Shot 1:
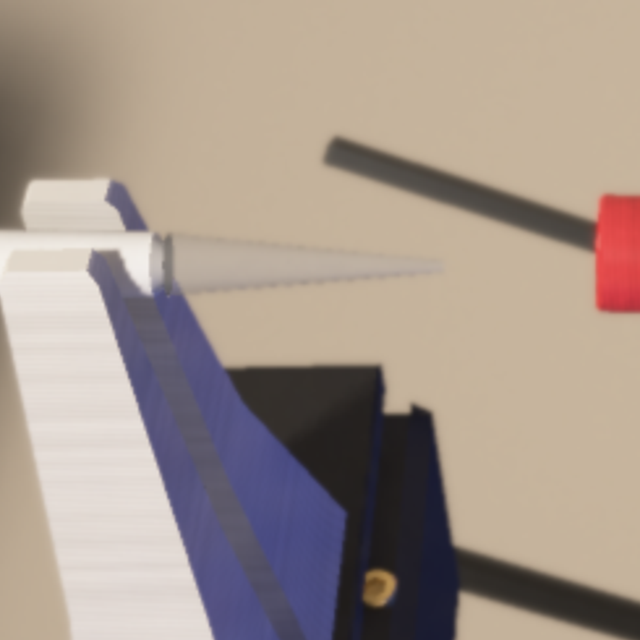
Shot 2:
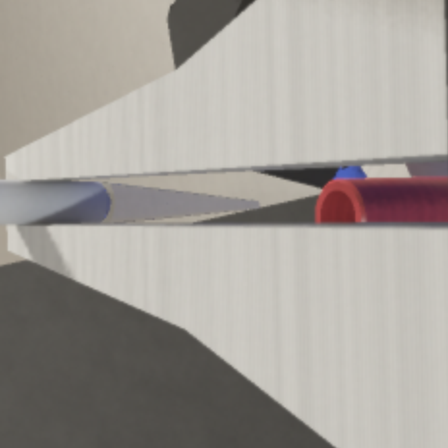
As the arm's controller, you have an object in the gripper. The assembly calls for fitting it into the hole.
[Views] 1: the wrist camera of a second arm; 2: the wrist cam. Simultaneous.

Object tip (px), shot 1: (444, 266)
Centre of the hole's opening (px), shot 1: (597, 252)
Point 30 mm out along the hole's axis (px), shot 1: (222, 241)
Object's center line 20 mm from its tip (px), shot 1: (188, 264)
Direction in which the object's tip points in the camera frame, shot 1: [0.99, 0.01, 0.13]
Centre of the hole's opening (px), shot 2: (337, 217)
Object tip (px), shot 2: (257, 204)
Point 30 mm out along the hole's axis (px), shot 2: (132, 224)
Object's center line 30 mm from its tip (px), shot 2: (39, 202)
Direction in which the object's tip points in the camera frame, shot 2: [0.92, 0.01, 0.40]
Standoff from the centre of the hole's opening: 12.3 mm
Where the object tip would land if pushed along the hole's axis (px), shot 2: (337, 202)
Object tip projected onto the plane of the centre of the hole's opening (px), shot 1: (597, 270)

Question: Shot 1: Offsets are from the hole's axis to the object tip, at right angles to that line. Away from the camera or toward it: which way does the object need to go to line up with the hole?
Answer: away

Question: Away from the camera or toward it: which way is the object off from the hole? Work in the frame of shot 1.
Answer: toward

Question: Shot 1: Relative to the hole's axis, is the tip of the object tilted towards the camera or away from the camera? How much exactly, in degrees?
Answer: Away, 1°

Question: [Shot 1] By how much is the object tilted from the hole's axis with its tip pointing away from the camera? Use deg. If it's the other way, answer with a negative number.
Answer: 1

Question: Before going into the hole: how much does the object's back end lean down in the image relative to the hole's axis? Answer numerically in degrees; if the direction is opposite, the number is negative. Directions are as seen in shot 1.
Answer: 1

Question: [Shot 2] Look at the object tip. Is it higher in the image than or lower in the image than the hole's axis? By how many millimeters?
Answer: Higher, 1.8 mm

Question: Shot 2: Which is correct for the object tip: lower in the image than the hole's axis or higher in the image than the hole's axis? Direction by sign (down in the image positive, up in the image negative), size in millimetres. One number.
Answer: -1.8
